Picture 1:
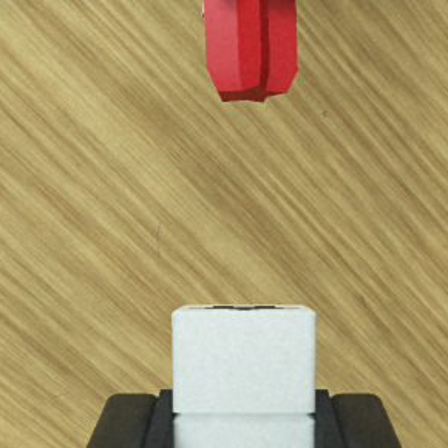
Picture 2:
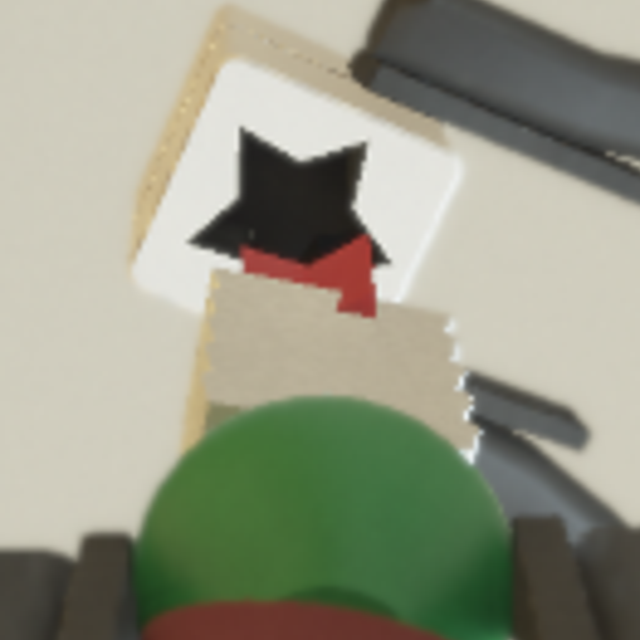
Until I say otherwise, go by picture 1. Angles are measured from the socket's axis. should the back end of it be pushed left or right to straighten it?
right
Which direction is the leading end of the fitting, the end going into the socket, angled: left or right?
right
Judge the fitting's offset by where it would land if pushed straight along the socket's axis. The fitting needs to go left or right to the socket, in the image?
Left
